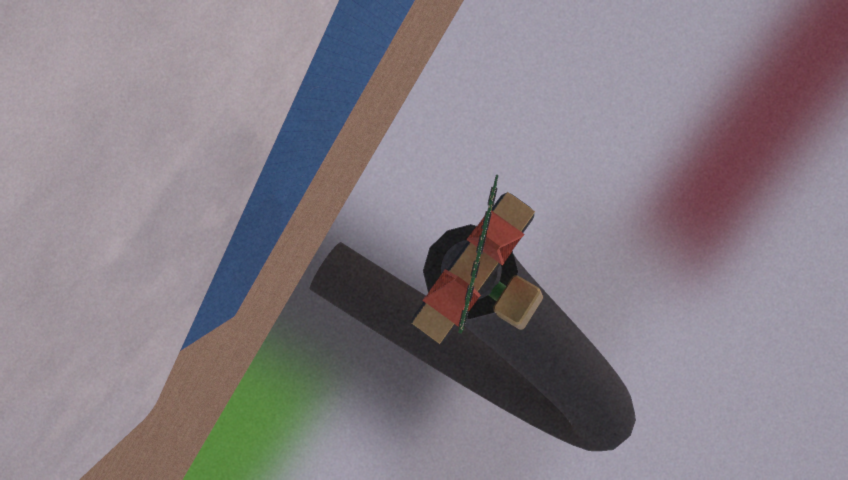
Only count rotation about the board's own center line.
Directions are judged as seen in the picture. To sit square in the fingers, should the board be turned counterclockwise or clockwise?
Clockwise

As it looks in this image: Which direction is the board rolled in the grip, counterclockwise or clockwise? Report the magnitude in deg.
23 degrees counterclockwise

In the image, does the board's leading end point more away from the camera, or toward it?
Toward

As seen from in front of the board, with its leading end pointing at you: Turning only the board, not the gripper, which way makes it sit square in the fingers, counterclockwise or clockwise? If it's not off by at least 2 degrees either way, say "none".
Clockwise

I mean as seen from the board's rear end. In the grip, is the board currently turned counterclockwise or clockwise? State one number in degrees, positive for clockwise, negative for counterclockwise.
23
